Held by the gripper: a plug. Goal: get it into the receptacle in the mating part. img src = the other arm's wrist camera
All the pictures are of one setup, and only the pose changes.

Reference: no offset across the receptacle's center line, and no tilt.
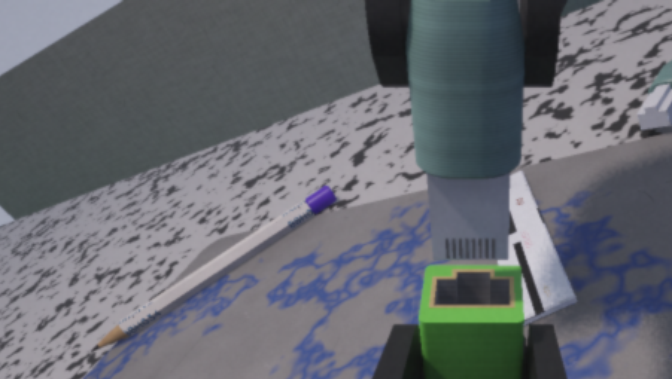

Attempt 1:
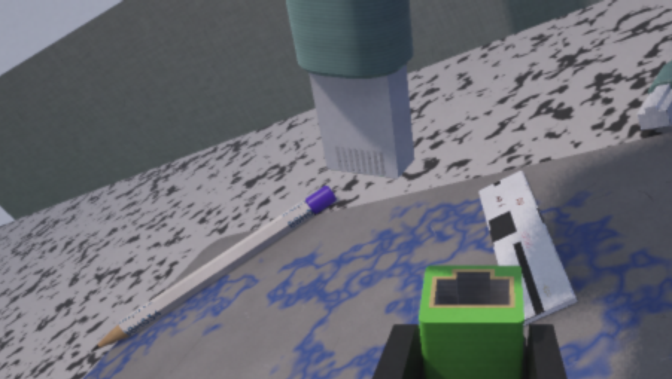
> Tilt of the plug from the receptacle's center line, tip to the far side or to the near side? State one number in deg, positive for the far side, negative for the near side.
0
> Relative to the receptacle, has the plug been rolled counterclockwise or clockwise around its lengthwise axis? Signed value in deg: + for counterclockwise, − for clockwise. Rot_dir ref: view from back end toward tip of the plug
-16
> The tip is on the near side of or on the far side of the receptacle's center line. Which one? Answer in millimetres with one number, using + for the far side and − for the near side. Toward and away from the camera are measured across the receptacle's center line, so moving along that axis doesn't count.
+8.1
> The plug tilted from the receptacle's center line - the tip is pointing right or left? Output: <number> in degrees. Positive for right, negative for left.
0
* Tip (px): (371, 165)
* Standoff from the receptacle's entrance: 19.3 mm

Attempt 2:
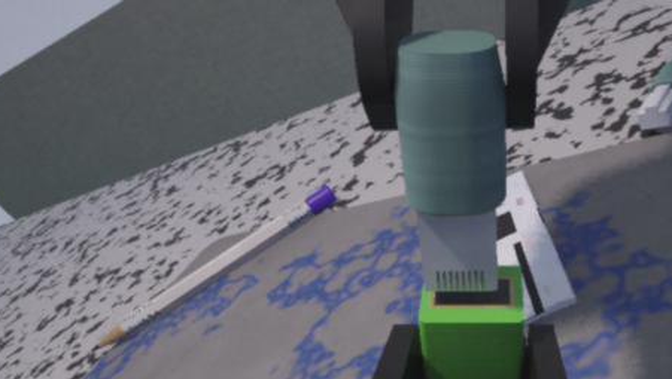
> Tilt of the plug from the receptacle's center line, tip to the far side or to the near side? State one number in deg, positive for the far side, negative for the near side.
-2
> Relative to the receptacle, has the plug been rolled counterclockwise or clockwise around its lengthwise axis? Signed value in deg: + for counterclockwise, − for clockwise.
-1
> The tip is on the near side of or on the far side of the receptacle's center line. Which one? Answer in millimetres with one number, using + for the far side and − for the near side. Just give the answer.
+0.3
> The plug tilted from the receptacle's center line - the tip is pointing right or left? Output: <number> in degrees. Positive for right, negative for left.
+1
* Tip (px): (462, 280)
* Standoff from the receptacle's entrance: 2.1 mm

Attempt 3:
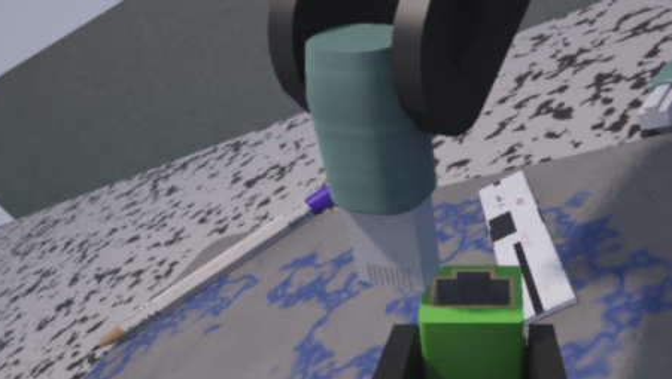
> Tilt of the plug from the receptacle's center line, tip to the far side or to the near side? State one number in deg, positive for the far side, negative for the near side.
0
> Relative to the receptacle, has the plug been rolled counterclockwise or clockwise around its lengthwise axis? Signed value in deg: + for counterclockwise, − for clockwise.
-19
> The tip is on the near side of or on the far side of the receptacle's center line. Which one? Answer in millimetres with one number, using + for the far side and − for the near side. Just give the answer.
+1.6
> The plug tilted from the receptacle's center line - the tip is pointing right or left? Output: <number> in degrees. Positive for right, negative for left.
+3
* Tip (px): (400, 276)
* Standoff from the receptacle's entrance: 3.0 mm

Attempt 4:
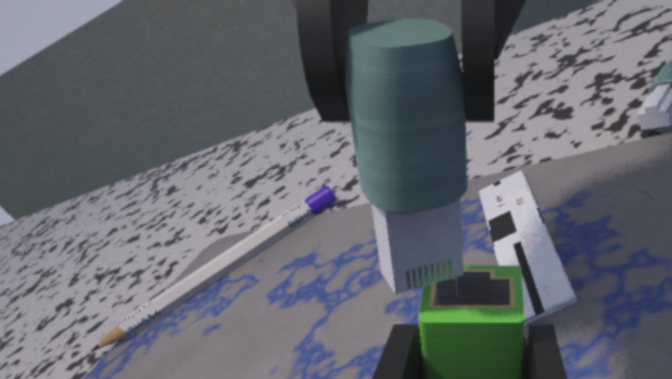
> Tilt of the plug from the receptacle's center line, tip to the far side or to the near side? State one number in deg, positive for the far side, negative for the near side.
0
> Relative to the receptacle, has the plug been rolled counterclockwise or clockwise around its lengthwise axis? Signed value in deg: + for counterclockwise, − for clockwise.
+27
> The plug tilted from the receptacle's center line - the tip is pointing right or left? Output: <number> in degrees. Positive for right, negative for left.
0
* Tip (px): (422, 275)
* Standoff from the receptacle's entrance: 3.7 mm

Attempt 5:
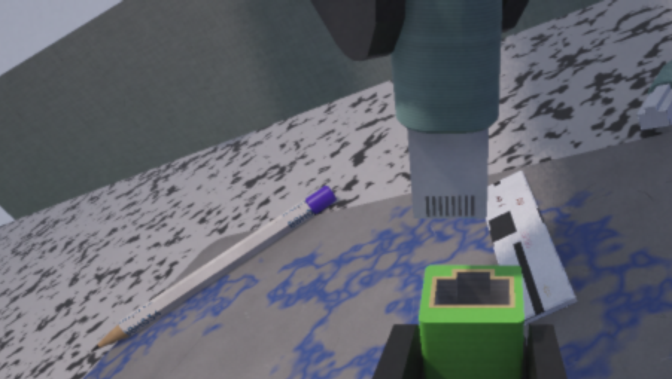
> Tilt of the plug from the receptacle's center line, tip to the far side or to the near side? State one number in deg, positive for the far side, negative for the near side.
0
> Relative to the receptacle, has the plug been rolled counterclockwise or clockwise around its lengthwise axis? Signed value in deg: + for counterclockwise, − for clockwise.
+4
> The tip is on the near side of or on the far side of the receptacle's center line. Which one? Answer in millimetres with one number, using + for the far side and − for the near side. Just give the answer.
+6.7
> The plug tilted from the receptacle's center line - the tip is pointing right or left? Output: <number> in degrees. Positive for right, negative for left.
-1
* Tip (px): (450, 208)
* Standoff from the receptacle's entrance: 11.8 mm

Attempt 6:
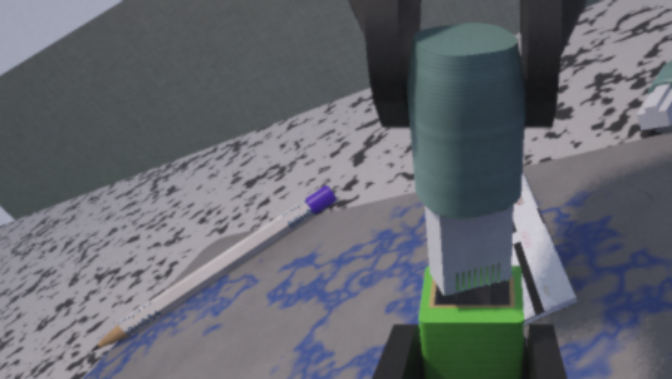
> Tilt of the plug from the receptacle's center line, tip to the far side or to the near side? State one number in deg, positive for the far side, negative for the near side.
+2
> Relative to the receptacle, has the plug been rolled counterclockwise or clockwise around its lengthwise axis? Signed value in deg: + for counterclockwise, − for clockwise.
+24
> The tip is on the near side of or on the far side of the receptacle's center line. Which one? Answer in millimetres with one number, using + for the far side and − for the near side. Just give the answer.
-0.3
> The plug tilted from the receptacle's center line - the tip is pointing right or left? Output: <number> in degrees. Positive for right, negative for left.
0
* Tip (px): (470, 276)
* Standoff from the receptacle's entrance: 3.2 mm

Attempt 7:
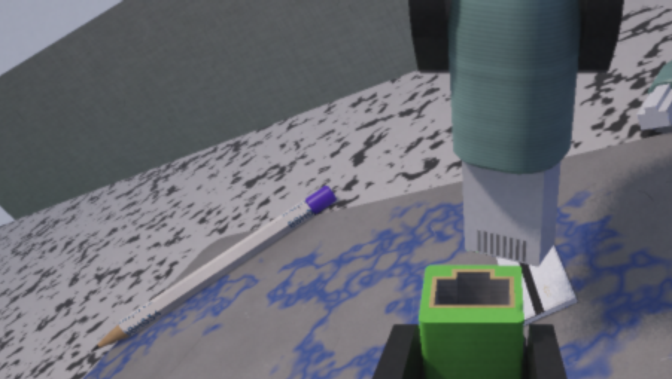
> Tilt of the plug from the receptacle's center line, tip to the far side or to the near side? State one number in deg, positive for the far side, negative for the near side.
0
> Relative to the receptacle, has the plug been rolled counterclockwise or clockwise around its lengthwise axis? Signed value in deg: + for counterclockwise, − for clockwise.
-24
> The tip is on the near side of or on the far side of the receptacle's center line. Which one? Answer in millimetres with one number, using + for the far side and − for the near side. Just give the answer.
-5.1
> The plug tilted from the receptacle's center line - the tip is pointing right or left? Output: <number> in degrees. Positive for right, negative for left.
0
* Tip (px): (510, 248)
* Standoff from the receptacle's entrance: 11.7 mm
